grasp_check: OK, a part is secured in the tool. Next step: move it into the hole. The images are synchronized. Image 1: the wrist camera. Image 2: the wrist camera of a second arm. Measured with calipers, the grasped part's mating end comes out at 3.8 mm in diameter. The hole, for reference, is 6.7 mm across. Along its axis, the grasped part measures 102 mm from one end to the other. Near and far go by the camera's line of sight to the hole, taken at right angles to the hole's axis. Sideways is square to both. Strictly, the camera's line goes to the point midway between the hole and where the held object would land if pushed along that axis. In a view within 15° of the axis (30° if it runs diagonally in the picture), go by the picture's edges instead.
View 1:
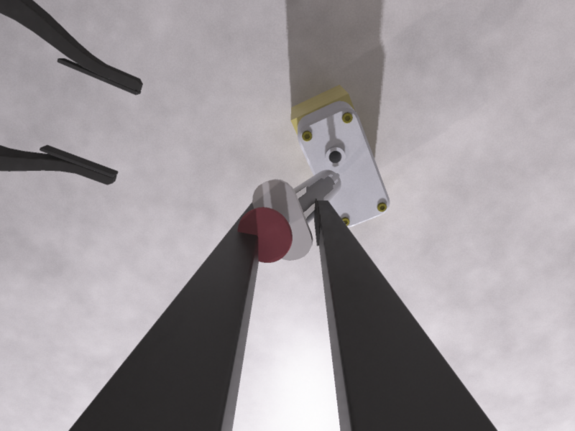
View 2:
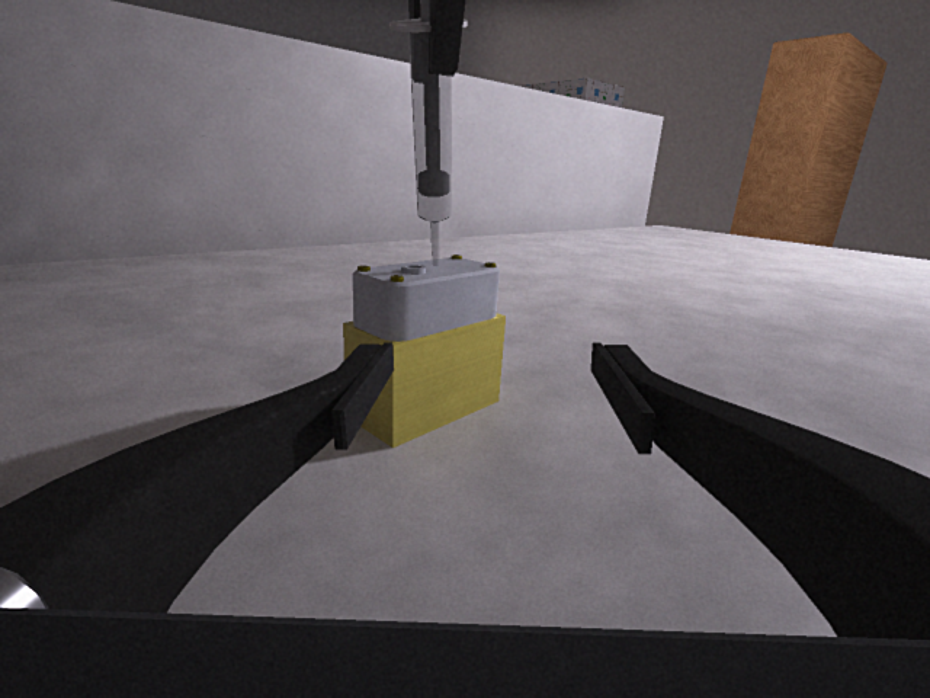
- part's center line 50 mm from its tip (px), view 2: [432, 142]
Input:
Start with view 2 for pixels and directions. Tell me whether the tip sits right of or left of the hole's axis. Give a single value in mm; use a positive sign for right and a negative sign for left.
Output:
9.3
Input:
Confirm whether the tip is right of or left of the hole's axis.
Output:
right
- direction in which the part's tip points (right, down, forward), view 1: [0.32, -0.26, 0.91]
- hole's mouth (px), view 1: [335, 157]
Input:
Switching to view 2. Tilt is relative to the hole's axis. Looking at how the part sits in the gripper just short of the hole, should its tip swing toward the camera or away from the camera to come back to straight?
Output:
Its tip should swing 19.7° toward the camera.
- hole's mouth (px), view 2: [413, 266]
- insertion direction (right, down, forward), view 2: [-0.05, 0.94, 0.33]
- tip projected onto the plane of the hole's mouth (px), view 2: [435, 265]
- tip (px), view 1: [336, 175]
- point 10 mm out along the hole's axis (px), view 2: [414, 242]
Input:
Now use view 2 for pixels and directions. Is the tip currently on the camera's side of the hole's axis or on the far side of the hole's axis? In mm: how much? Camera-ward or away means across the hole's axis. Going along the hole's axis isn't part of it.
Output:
far side, 4.2 mm
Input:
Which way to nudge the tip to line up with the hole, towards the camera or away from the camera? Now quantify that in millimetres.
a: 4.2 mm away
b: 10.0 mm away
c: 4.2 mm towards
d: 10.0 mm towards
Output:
c
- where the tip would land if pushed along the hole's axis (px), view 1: [336, 175]
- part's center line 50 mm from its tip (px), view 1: [312, 196]
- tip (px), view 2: [435, 264]
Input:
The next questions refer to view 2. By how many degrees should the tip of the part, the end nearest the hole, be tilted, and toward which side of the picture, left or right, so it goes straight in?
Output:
3.4° to the left
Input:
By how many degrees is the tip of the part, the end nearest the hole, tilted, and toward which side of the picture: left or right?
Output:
3.4° to the right
